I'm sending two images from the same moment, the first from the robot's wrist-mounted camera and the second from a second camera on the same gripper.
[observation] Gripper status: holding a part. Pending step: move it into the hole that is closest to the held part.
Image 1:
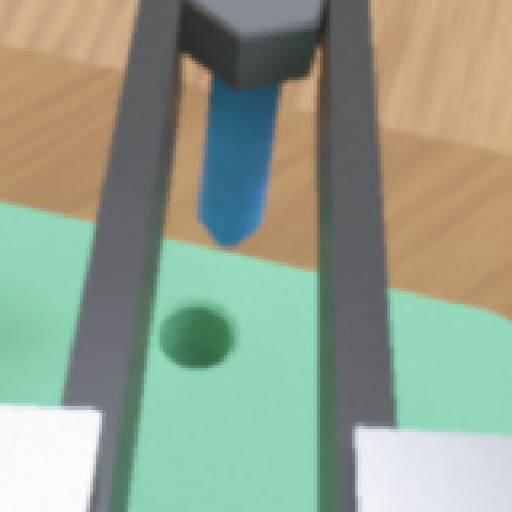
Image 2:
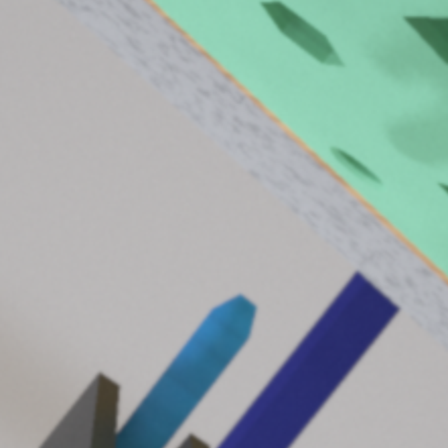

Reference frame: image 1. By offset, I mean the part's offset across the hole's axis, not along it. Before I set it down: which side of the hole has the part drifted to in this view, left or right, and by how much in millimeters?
Right, 3 millimeters
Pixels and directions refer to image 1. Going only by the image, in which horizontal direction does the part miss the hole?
Rightward
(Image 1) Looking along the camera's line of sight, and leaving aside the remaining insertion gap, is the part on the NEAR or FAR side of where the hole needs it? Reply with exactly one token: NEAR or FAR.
NEAR
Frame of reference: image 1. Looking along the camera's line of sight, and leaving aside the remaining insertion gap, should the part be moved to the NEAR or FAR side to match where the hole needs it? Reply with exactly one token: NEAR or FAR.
FAR
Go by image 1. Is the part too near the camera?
Yes
